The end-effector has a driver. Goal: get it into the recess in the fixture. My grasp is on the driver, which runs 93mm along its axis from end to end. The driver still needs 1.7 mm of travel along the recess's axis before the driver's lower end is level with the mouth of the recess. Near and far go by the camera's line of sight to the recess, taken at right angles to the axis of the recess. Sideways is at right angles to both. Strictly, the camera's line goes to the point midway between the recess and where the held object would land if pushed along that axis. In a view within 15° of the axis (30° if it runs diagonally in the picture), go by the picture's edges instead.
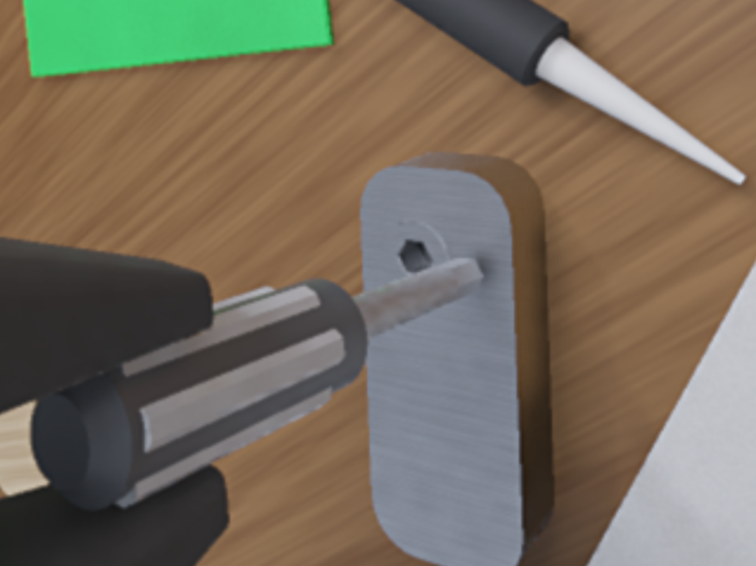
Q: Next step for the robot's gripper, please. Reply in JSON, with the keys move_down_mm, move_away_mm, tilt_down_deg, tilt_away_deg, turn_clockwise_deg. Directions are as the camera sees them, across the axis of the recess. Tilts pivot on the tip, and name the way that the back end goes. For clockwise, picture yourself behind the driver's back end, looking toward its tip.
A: {"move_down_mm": -7.3, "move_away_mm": 9.7, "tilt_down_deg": 5, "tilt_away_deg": 1, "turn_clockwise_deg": 2}
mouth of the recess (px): (414, 258)
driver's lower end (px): (468, 274)
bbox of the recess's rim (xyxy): [398, 240, 430, 275]
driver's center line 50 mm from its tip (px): (302, 341)
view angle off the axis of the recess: 33.4 degrees
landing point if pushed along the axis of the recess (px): (472, 271)
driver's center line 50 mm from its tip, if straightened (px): (311, 371)
